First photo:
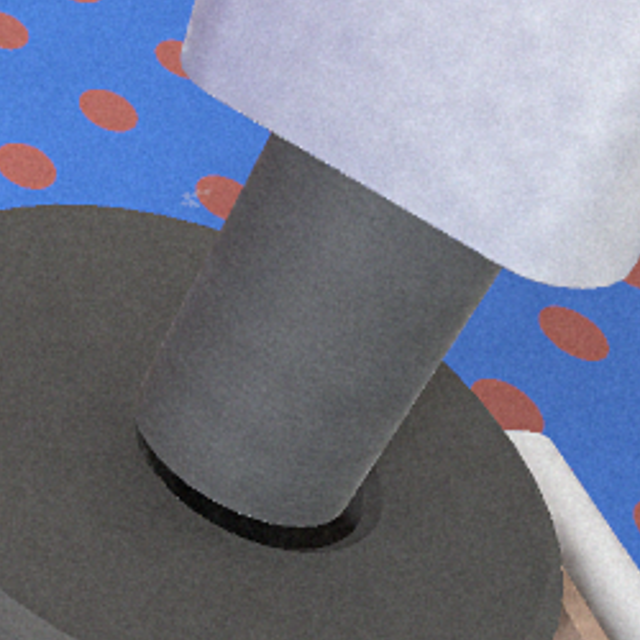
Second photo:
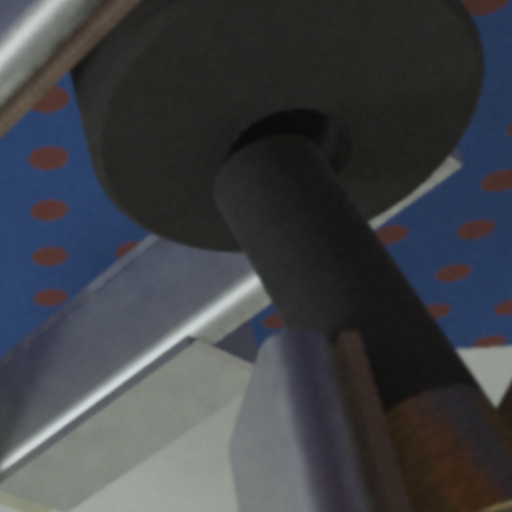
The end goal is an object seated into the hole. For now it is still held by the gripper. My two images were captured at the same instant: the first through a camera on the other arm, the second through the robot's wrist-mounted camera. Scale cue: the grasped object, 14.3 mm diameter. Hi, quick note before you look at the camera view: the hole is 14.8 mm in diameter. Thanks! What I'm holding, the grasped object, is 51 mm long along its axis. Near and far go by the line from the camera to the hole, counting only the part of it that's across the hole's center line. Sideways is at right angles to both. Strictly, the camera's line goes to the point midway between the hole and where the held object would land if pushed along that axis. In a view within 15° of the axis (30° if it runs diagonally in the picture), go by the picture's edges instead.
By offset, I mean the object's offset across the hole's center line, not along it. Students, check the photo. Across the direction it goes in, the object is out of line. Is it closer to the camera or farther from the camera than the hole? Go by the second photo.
Closer
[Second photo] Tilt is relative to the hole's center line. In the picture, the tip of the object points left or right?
left
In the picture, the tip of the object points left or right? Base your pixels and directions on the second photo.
left
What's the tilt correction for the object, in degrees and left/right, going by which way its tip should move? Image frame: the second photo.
7° right
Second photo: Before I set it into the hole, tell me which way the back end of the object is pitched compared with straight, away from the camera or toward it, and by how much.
Away from the camera by 4°
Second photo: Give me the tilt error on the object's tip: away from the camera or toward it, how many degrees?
Toward the camera, 4°
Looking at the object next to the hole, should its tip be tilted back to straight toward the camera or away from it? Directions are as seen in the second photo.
Its tip should be tilted back away from the camera.
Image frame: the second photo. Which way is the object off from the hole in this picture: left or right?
left
